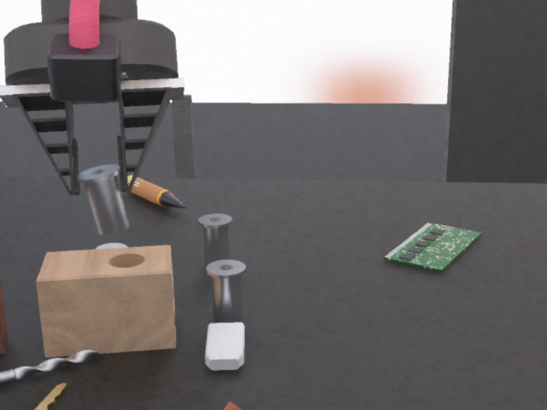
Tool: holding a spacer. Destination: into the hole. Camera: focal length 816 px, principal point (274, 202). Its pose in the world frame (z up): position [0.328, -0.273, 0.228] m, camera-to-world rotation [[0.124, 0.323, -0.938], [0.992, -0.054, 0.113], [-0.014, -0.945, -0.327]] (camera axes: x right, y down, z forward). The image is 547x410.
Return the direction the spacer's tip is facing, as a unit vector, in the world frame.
[0.00, 0.17, -0.99]
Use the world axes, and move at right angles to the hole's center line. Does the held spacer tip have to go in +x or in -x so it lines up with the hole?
-x
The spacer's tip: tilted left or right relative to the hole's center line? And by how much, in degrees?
Right, 10°
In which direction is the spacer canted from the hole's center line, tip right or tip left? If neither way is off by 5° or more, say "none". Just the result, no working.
Right
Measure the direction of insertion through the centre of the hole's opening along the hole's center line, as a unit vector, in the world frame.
[0.00, 0.00, -1.00]
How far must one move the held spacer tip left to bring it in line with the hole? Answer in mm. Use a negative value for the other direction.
-5.4
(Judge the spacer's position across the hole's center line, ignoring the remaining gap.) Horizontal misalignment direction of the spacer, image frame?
left
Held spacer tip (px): (114, 228)
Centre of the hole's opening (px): (126, 260)
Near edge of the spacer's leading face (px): (114, 233)
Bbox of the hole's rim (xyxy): [108, 253, 144, 267]
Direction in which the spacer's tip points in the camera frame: [0.18, 0.92, 0.34]
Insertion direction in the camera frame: [0.01, 0.94, 0.33]
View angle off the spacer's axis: 71°
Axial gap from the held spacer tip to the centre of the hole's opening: 21.1 mm
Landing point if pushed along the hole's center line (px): (117, 263)
